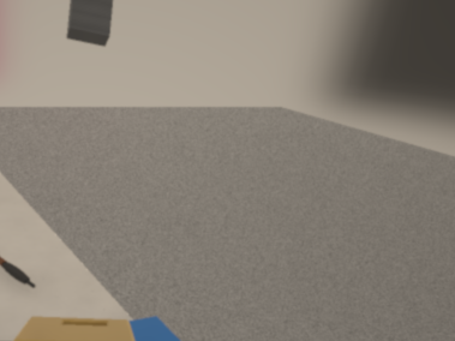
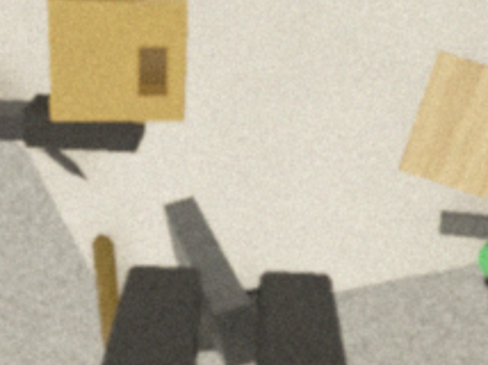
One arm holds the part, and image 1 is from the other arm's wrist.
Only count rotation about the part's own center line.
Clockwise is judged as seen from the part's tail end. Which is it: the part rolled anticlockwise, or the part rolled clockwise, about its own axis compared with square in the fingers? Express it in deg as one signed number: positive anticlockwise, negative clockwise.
11
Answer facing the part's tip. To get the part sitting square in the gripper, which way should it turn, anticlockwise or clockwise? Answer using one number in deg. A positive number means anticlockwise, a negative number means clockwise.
11
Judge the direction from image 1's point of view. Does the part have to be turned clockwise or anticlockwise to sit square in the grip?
Anticlockwise
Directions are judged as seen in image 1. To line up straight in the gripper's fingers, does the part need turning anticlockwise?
Yes
